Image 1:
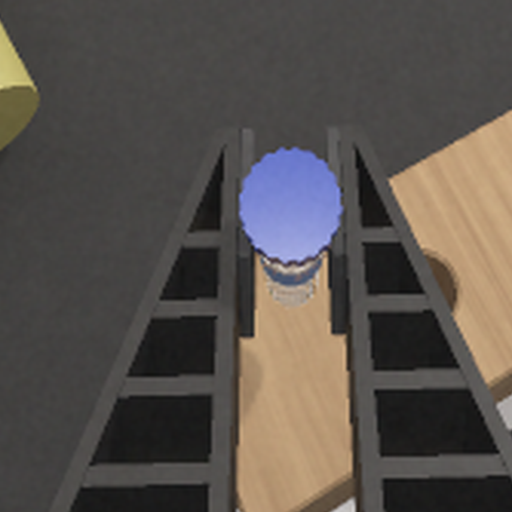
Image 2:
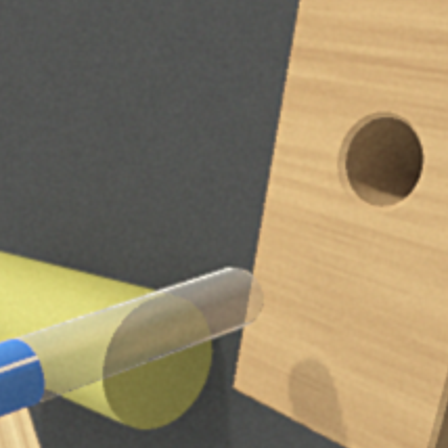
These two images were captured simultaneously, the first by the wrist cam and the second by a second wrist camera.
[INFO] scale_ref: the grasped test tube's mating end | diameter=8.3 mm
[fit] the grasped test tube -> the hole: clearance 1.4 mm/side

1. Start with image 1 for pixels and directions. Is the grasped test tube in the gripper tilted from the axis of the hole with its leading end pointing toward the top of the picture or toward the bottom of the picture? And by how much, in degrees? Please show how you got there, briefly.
Leading end at [291, 277]
50 mm back along its center line: [291, 238]
If it were straight, that would be at [293, 179]
The difference has a component of 57.9 px toward the bottom of the picture
At about 8.88 px/mm, that's 57.9 / 8.88 = 6.5 mm
Its back end leans asin(6.5 / 50) = 7° that way, so its leading end points toward the top of the picture
Final answer: Up, 7°
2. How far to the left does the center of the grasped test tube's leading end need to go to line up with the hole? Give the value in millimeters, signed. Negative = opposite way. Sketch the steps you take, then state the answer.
Leading end at [291, 277], hole at [423, 290]
Gap along the axis ≈ 9.4 mm
Pushed straight in, it lands at [291, 292]
Its miss has a component of 131.6 px to the left
Scale that way ≈ 6.15 px/mm
Offset = 131.6 / 6.15 = 21.4 mm
Final answer: -21.4
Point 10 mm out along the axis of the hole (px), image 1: [428, 275]
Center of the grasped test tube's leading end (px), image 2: [240, 295]
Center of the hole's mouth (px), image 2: [379, 162]
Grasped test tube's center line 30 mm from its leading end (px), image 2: [75, 353]
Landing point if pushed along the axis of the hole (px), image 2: [292, 285]
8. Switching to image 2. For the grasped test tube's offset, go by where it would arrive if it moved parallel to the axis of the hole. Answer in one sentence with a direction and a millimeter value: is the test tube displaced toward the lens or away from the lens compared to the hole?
It is displaced 16.1 mm away from the lens.
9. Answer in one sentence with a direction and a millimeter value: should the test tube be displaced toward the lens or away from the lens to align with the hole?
It should be displaced 16.1 mm toward the lens.
